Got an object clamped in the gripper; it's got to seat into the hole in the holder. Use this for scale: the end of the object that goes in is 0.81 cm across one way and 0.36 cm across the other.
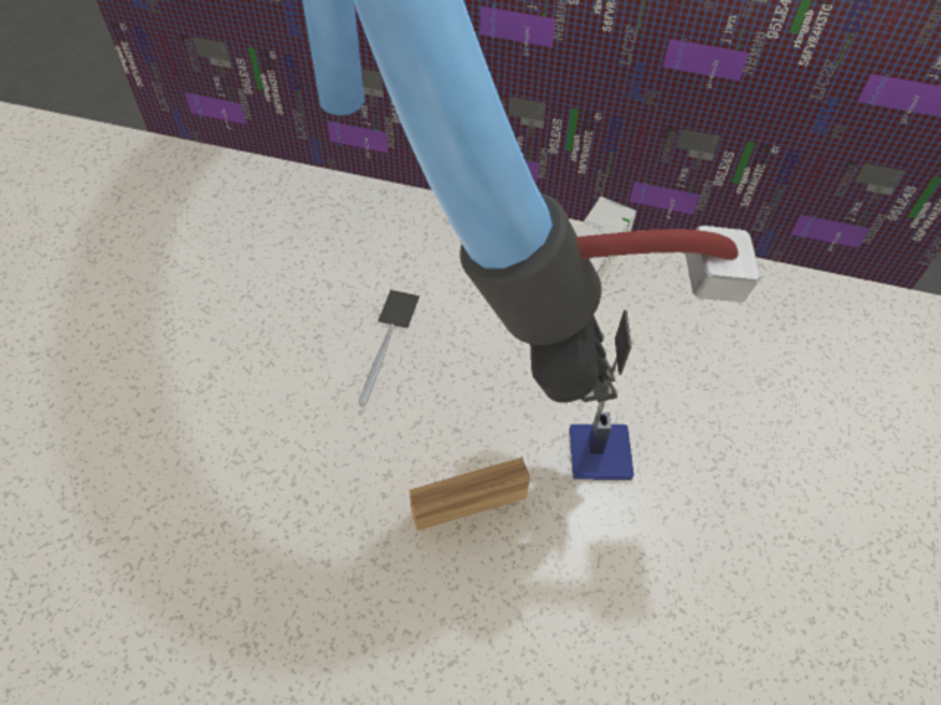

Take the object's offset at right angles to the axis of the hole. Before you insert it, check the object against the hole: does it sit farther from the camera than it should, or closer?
Farther
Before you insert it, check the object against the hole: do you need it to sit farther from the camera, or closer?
Closer
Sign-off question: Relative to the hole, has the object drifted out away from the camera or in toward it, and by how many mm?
Out away from the camera, 3 mm
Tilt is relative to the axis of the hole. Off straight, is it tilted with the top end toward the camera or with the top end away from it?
Top toward
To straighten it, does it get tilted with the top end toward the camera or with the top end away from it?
Top away
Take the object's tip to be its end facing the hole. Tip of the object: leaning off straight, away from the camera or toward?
Away
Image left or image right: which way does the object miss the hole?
Image left
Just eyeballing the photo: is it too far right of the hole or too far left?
It's too far left.
